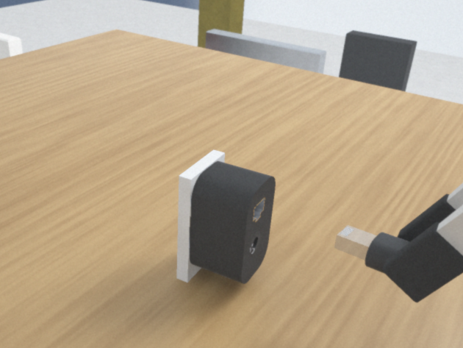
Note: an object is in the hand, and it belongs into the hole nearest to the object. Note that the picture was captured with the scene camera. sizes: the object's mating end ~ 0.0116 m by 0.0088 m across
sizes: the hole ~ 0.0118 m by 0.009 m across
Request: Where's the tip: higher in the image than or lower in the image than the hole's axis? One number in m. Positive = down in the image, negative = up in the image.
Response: 0.0006

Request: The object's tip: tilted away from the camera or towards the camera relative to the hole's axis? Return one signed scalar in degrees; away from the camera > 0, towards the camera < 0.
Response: 7

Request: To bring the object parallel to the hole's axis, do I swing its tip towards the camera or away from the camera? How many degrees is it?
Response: towards, 7 deg

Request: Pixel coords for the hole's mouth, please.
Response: [258, 209]

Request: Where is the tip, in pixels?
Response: [340, 236]

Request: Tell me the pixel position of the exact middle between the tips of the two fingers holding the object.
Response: [407, 264]

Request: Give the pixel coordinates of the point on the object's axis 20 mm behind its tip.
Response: [384, 252]

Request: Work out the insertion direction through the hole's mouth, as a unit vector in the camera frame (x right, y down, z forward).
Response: [-0.87, -0.28, 0.41]

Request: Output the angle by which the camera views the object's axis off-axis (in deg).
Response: 74 deg

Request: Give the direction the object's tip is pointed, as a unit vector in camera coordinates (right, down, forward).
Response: [-0.79, -0.32, 0.52]

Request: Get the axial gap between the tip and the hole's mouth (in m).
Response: 0.0400 m

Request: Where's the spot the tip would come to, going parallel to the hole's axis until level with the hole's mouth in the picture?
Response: [258, 210]

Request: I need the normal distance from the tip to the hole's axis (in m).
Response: 0.0007 m
